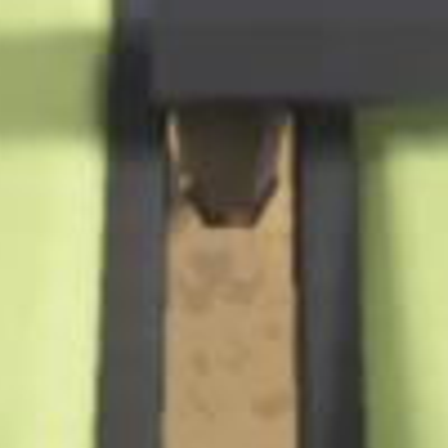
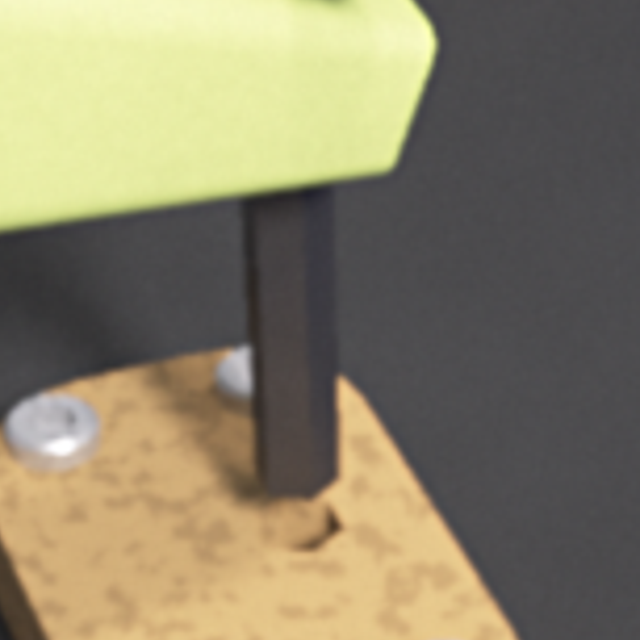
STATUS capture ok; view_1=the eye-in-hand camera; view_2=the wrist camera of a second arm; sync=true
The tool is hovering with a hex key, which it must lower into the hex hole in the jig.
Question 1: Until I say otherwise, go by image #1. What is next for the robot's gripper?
It's lined up and straight, so slide it straight in.
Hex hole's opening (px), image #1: [229, 182]
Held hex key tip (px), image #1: [229, 171]
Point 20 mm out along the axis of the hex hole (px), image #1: [217, 140]
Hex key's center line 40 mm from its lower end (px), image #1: [229, 57]
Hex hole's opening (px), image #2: [296, 524]
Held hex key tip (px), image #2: [298, 478]
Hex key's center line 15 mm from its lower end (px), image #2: [290, 271]
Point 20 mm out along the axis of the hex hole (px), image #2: [281, 243]
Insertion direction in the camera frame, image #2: [0.01, 0.78, 0.63]
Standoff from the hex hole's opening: 3 mm
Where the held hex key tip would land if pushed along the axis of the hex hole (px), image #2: [300, 524]
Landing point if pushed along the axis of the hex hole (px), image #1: [231, 177]
